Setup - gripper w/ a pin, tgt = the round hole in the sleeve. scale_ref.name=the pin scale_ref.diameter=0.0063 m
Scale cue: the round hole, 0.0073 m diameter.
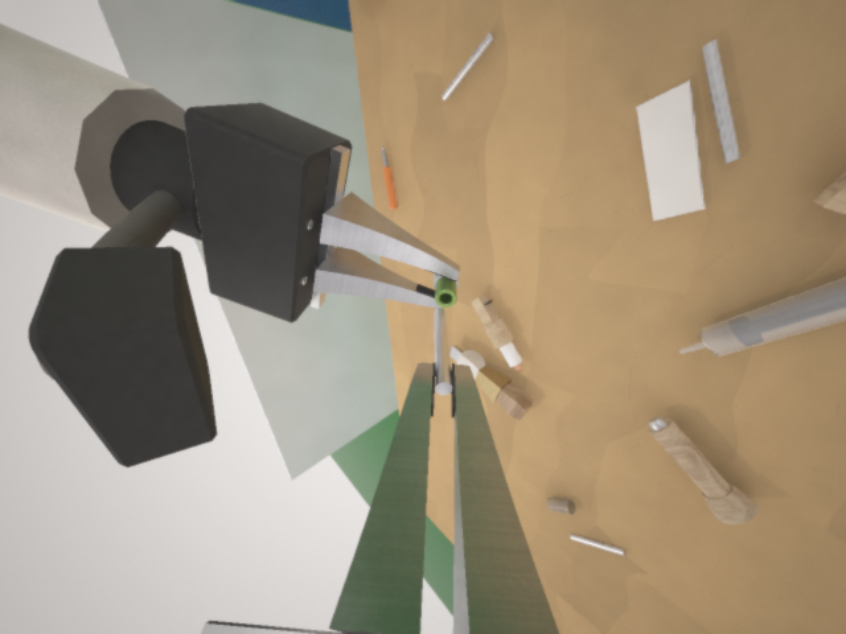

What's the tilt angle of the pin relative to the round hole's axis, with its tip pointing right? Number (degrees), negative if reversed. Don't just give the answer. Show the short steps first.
Tip at [439, 312]
50 mm back along its center line: [443, 374]
If it were straight, that would be at [437, 389]
The difference has a component of 5.5 px right
At about 2.51 px/mm, that's 5.5 / 2.51 = 2.2 mm
Its tail end leans asin(2.2 / 50) = 3° that way, so its tip points left
=> -3

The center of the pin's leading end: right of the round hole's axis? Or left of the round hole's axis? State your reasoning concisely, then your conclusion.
Tip at [439, 312], round hole at [445, 299]
Gap along the axis ≈ 10.6 mm
Pushed straight in, it lands at [440, 301]
Its miss has a component of 5.7 px left
Scale that way ≈ 1.78 px/mm
Offset = 5.7 / 1.78 = 3.2 mm
=> Left

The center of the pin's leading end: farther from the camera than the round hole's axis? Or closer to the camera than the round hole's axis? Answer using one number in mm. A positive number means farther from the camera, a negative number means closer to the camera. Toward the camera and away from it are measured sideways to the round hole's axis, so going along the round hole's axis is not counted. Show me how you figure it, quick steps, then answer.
Tip at [439, 312], round hole at [445, 299]
Gap along the axis ≈ 10.6 mm
Pushed straight in, it lands at [440, 301]
Its miss has a component of 1.9 px farther from the camera
Scale that way ≈ 1.43 px/mm
Offset = 1.9 / 1.43 = 1.3 mm
=> 1.3

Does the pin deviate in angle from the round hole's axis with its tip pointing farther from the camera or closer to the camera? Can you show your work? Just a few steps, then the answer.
Tip at [439, 312]
50 mm back along its center line: [443, 374]
If it were straight, that would be at [437, 389]
The difference has a component of 13.4 px closer to the camera
At about 1.58 px/mm, that's 13.4 / 1.58 = 8.5 mm
Its tail end leans asin(8.5 / 50) = 10° that way, so its tip points farther from the camera
=> Farther
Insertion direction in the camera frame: [0.06, -0.64, 0.77]
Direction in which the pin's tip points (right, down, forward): [0.02, -0.50, 0.87]
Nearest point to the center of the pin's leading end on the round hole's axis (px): [445, 311]
